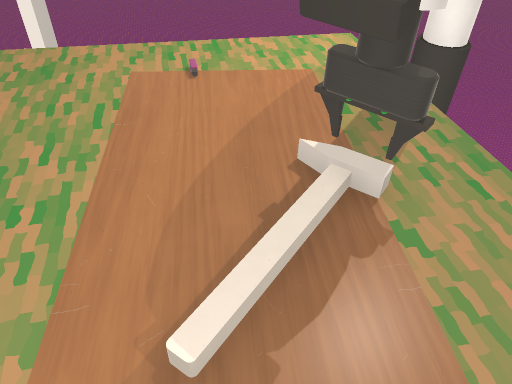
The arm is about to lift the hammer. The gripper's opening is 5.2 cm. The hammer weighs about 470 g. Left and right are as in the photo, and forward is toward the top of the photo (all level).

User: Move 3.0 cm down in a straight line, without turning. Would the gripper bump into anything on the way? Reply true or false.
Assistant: true
